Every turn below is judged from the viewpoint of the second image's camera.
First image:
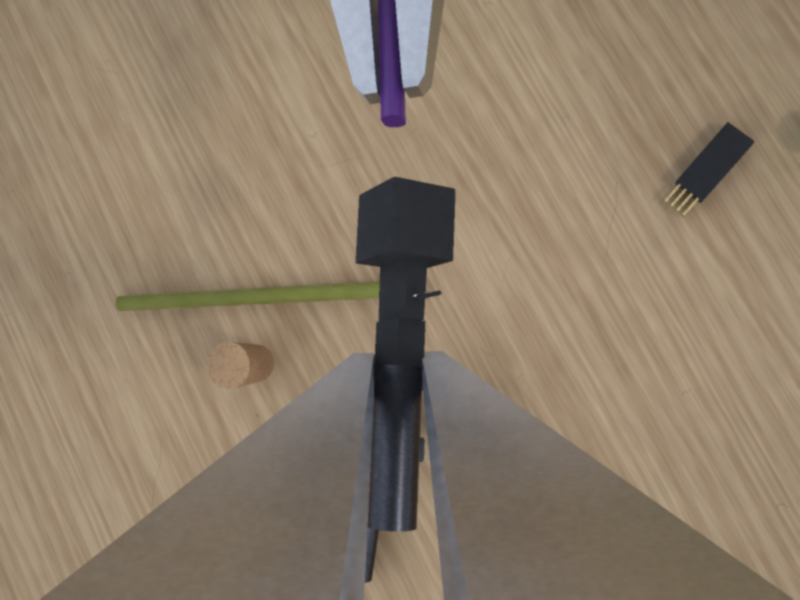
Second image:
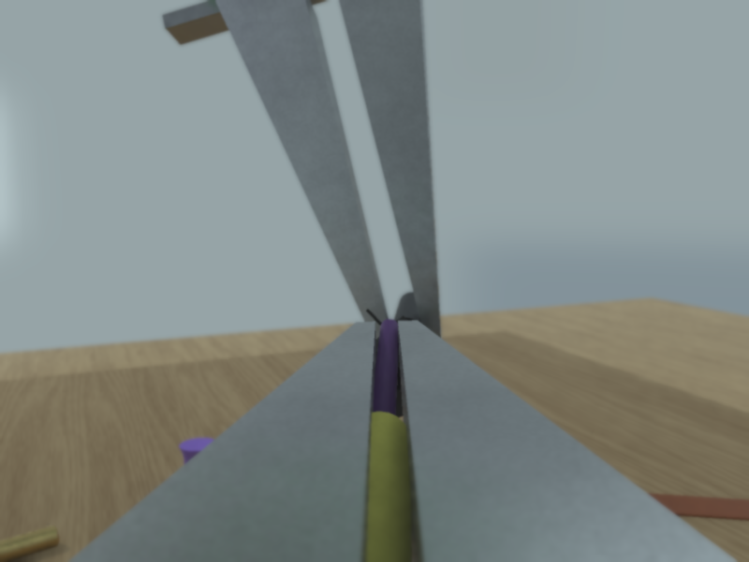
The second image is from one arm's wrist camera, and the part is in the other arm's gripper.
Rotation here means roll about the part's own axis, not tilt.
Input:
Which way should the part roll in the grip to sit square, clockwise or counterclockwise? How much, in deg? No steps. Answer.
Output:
clockwise, 28 deg
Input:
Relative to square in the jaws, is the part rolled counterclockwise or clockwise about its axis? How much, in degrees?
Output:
counterclockwise, 28 deg
